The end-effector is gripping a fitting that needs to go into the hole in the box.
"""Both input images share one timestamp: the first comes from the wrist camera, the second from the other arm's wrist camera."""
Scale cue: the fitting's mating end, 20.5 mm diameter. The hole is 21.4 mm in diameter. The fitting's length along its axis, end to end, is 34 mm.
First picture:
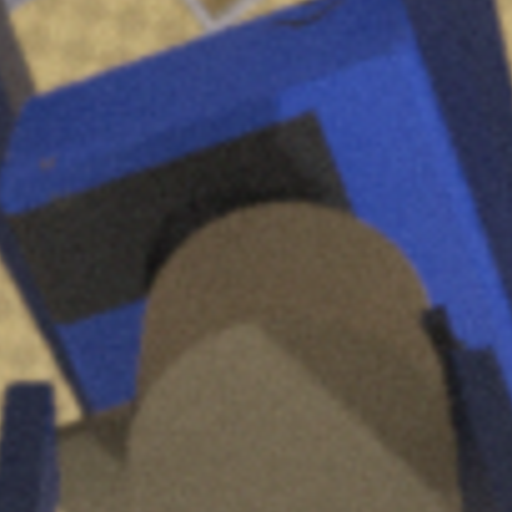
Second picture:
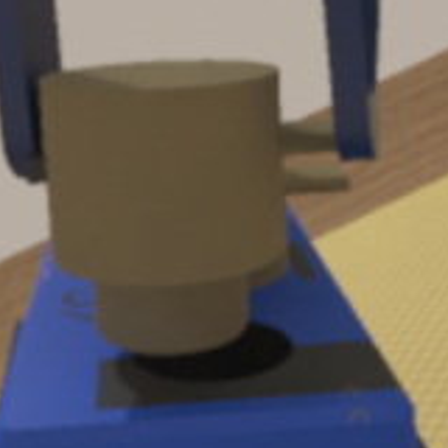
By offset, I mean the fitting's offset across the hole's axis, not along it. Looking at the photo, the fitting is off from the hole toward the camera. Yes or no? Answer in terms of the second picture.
No

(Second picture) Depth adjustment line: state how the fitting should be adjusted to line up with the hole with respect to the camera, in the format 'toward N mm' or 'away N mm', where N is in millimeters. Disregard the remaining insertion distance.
toward 1.5 mm

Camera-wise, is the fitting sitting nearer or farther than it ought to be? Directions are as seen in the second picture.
farther

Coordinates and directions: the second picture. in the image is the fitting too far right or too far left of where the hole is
too far left

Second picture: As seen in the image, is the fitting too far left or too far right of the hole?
Too far left
